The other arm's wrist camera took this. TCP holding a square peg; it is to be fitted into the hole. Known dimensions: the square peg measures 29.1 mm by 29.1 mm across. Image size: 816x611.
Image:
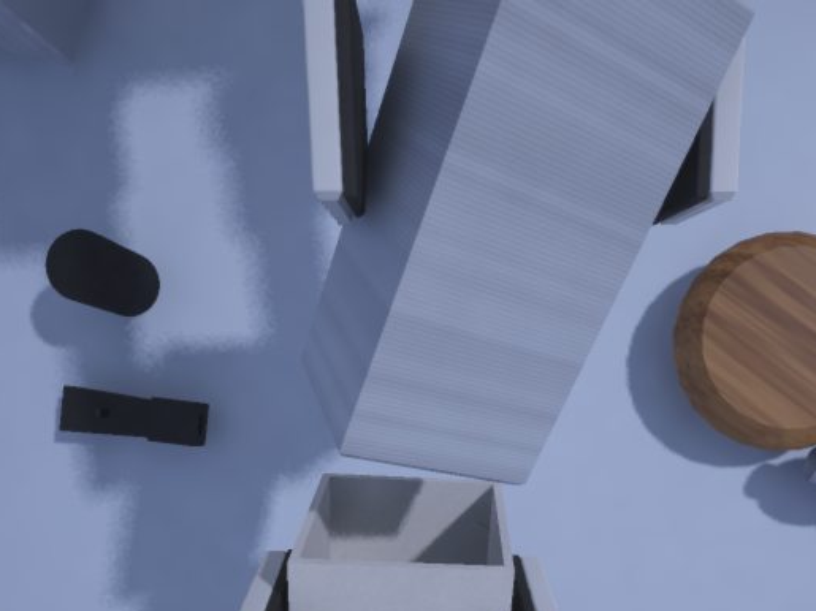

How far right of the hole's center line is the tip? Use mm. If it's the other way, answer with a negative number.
-0.6

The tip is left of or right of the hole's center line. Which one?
left

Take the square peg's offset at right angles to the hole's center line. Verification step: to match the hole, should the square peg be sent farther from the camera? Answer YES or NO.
YES

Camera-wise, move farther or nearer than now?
Farther

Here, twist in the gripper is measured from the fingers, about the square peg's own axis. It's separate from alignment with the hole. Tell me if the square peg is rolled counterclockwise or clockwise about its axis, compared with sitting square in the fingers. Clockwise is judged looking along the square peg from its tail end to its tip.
counterclockwise

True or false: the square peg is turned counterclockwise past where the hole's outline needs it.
True

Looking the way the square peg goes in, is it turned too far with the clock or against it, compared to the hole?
Against it

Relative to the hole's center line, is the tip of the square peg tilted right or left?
left

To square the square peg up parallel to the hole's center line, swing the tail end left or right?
left

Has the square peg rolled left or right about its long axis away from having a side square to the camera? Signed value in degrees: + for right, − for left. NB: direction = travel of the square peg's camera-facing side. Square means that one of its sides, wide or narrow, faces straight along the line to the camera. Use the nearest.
+26

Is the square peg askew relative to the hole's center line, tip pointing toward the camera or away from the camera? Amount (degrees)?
away, 4°

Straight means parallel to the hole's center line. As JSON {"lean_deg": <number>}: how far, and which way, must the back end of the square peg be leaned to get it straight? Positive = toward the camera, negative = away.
{"lean_deg": -4}

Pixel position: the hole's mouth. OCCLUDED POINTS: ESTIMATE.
(408, 516)

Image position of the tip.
(407, 425)

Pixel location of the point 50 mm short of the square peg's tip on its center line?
(540, 87)

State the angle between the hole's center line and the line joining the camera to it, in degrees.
63°

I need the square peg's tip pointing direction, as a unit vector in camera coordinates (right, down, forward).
[-0.38, 0.83, 0.40]

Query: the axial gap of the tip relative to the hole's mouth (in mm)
16.8 mm

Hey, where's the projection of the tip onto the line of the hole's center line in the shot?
(411, 421)

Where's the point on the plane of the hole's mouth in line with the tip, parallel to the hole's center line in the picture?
(403, 522)
